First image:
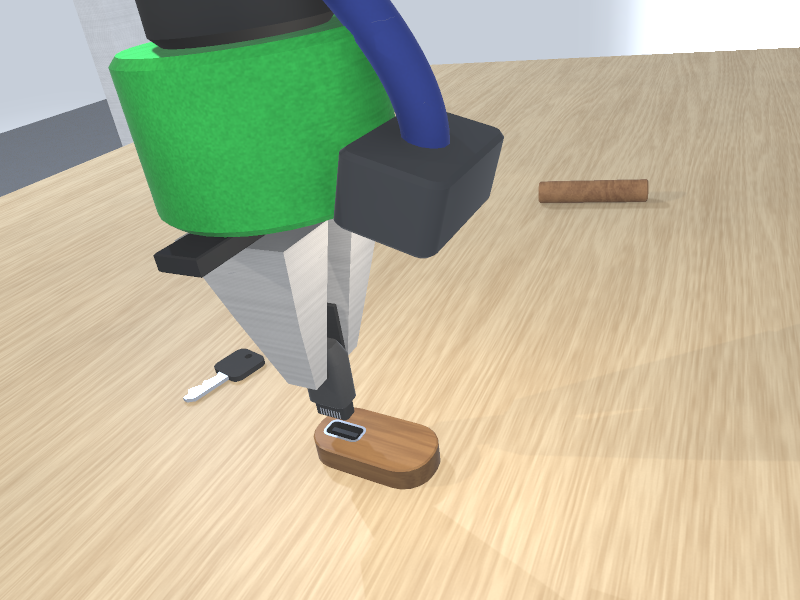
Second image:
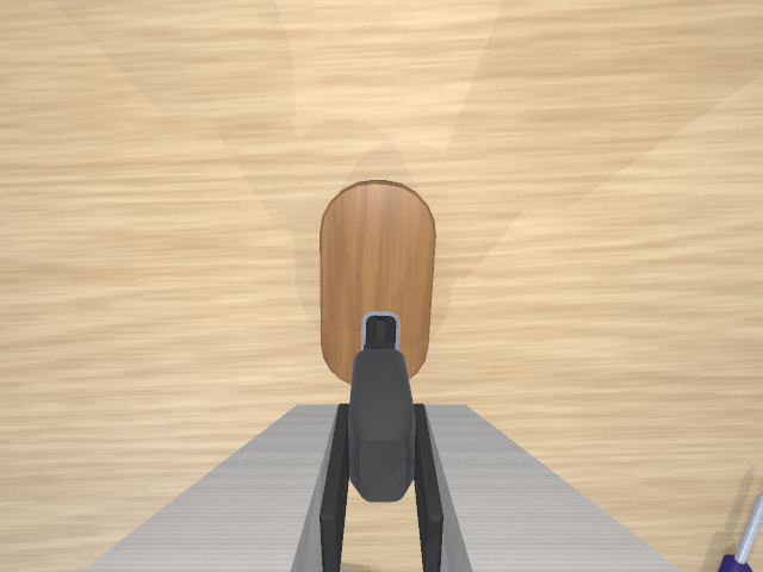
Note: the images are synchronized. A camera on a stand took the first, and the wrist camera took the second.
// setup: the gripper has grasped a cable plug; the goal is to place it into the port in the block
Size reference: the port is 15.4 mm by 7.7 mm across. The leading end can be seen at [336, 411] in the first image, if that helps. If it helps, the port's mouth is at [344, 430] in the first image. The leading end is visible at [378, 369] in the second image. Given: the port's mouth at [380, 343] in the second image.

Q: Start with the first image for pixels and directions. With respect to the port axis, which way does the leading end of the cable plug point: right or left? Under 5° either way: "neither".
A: neither

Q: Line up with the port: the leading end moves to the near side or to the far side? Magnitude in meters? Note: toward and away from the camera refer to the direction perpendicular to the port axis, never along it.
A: Near side, 0.0020 m

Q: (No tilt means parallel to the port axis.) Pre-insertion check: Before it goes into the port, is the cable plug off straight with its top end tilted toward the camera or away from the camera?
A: Its top end is tilted 2° toward the camera.
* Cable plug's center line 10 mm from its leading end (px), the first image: [331, 392]
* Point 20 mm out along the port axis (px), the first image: [336, 392]
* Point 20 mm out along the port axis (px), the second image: [380, 383]
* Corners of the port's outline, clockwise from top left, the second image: [366, 315], [396, 315], [394, 371], [364, 370]
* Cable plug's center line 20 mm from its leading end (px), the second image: [380, 417]
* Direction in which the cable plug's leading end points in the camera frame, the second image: [-0.02, -0.26, 0.96]
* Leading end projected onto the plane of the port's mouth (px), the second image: [379, 353]
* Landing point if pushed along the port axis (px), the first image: [339, 428]

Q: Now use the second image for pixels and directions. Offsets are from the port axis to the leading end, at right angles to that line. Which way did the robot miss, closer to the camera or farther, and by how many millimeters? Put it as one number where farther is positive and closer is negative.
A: +2.7 mm

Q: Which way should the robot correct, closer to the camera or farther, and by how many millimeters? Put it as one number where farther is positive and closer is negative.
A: -2.7 mm
